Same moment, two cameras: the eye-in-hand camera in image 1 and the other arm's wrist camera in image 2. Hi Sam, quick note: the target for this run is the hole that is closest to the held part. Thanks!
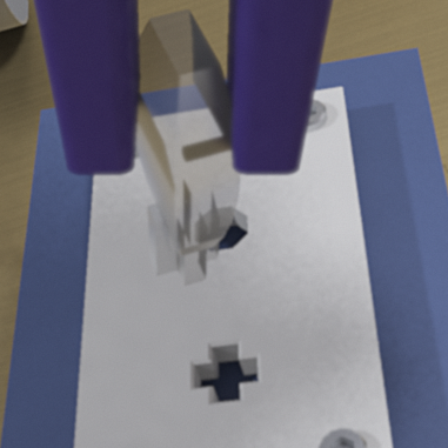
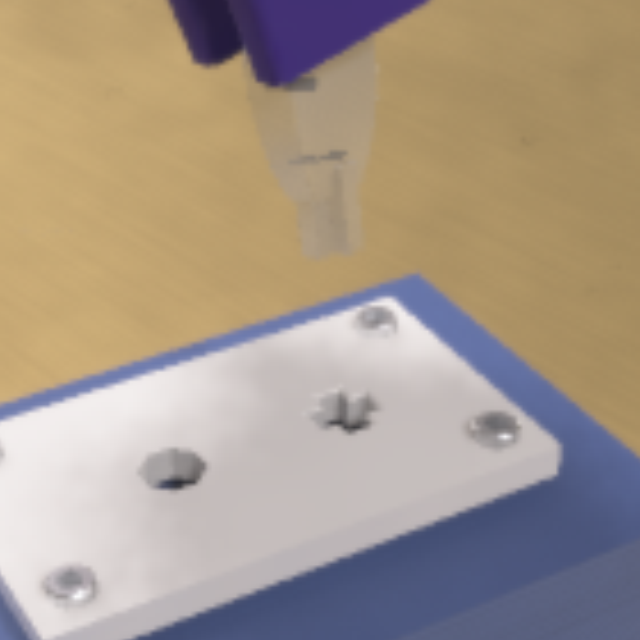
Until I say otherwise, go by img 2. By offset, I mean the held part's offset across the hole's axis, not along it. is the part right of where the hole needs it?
no

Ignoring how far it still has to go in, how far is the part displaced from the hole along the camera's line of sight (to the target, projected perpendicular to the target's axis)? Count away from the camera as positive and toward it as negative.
-1 mm

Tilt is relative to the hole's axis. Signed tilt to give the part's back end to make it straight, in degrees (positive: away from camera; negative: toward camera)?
-11°

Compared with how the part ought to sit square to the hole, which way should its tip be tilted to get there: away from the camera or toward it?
Away from the camera

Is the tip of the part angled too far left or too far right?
Too far right

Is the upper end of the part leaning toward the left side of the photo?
Yes
